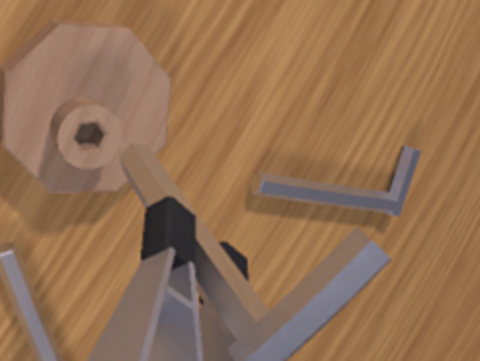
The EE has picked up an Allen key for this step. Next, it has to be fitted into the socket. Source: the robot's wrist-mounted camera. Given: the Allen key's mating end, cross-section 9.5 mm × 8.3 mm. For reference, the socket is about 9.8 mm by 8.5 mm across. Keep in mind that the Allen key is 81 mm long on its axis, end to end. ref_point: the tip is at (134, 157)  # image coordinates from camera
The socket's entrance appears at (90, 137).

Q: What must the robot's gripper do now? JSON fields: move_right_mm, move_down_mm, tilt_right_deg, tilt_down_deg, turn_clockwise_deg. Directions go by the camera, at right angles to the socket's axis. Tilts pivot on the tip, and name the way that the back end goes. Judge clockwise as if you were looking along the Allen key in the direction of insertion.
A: {"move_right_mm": -3.1, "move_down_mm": 4.0, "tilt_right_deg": 2, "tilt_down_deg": -9, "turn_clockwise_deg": -18}
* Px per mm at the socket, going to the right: 3.1
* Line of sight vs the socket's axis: 23°
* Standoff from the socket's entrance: 32.9 mm
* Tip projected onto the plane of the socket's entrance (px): (99, 124)
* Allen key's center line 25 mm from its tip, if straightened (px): (170, 189)
